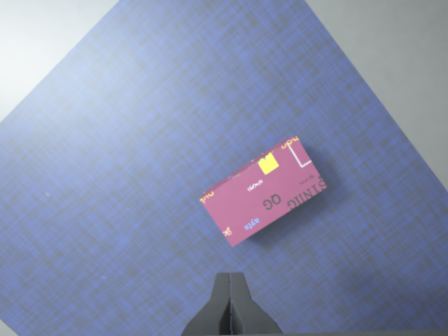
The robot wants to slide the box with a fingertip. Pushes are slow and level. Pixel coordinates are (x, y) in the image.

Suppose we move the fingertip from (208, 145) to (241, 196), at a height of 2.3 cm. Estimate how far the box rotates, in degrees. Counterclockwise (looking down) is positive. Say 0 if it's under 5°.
32
